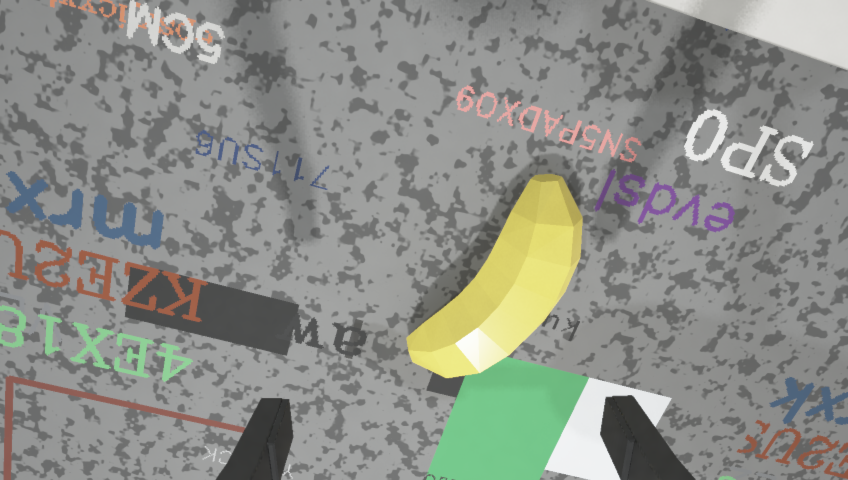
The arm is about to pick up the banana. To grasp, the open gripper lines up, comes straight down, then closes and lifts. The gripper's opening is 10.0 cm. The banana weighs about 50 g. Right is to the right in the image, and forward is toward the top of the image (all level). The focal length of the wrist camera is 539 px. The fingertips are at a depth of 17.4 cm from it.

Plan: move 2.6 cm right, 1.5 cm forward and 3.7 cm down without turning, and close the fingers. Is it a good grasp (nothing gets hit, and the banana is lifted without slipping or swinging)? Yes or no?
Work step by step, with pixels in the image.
Open fingertips: (379, 316) and (644, 315)
Their height above the table: 2.3 cm
Way in: clear.
The fingers overlap it by 0.6 cm from their tips.
They meet a corner or a slope.
That's too steep for friction to hold.
Answer: No
